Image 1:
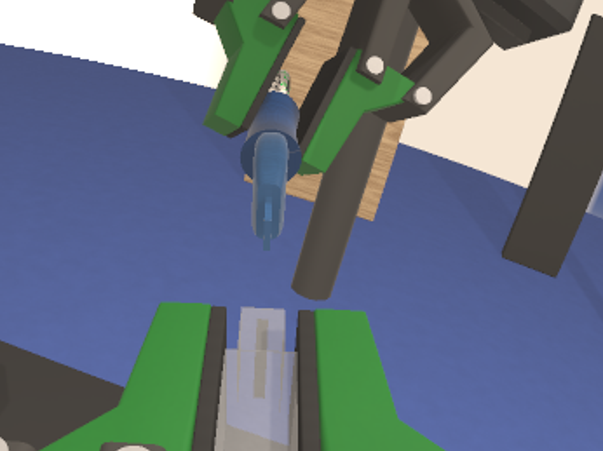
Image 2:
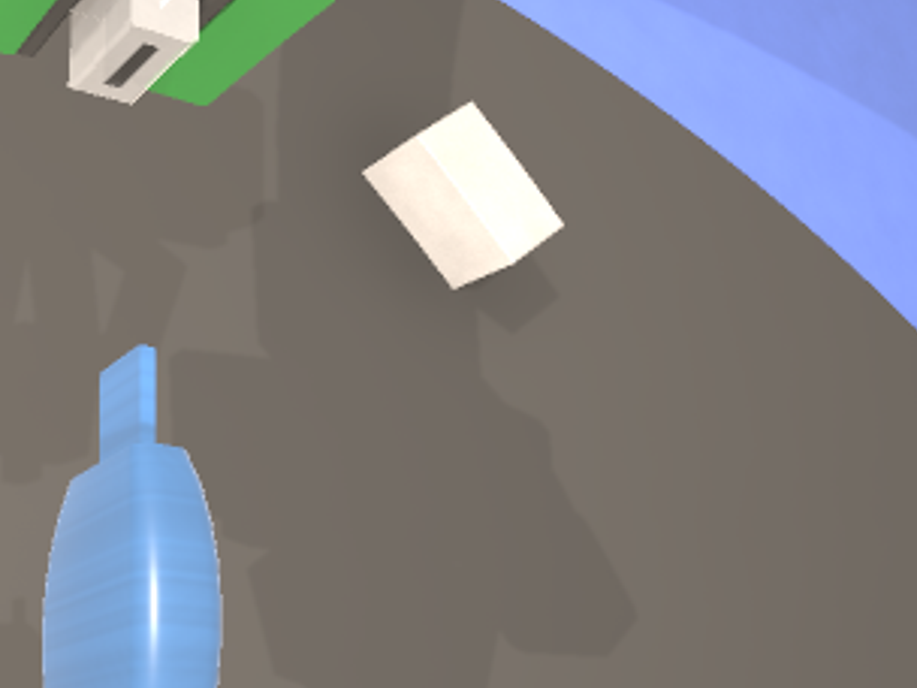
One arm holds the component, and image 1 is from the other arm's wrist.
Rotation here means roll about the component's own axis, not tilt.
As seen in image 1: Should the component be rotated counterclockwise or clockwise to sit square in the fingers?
clockwise
